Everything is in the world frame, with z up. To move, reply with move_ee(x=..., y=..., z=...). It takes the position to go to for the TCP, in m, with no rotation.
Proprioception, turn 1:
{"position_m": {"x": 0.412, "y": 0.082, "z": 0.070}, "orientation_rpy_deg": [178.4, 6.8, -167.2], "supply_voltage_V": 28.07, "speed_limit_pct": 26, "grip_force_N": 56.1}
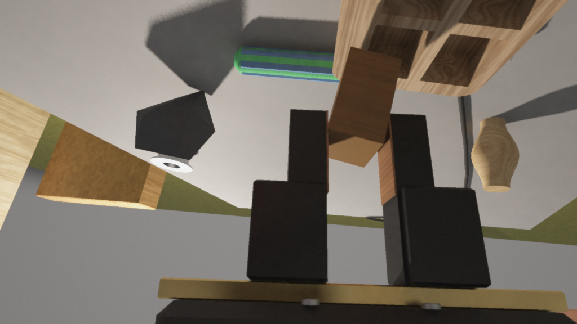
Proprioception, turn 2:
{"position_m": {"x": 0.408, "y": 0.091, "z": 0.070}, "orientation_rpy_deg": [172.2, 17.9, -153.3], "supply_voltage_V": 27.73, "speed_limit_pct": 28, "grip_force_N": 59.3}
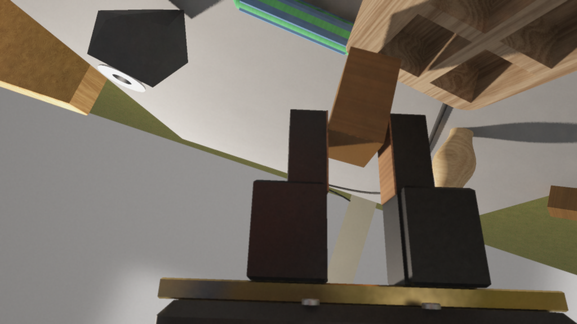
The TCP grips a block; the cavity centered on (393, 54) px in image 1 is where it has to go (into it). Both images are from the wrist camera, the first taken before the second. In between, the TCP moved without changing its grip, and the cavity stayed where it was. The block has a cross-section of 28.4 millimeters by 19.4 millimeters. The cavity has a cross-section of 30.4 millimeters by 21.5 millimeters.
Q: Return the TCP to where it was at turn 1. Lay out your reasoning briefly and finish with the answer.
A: Now at {"x": 0.408, "y": 0.091, "z": 0.070}
Move by {"x": 0.004, "y": -0.009, "z": 0.000}
x: 0.408 + 0.004 = 0.412
y: 0.091 - 0.009 = 0.082
z: 0.070 + 0.000 = 0.070
=> move_ee(x=0.412, y=0.082, z=0.070)
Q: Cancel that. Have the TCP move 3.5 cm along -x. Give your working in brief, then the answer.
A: Now at {"x": 0.408, "y": 0.091, "z": 0.070}
Move by {"x": -0.035, "y": 0.000, "z": 0.000}
x: 0.408 - 0.035 = 0.373
y: 0.091 + 0.000 = 0.091
z: 0.070 + 0.000 = 0.070
=> move_ee(x=0.373, y=0.091, z=0.070)
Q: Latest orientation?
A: [172.2, 17.9, -153.3]
